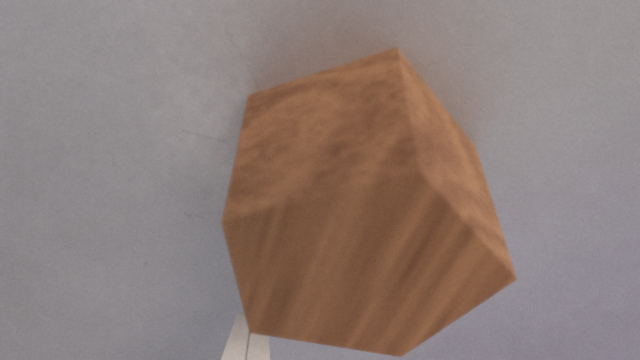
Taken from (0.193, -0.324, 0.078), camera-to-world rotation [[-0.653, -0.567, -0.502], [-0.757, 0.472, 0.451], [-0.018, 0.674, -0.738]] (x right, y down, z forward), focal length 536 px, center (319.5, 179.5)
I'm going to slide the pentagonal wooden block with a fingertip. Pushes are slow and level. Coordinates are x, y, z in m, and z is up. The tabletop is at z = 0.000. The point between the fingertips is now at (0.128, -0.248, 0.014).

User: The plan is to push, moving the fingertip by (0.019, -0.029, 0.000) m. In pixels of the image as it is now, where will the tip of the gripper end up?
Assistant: (292, 207)

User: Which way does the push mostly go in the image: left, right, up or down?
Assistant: up

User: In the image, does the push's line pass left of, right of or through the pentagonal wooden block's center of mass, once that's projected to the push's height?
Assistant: Left of it

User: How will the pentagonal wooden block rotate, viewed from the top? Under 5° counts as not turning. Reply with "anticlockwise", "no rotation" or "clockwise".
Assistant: clockwise

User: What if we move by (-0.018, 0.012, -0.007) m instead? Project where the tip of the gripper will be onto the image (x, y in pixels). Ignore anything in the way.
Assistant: (272, 343)
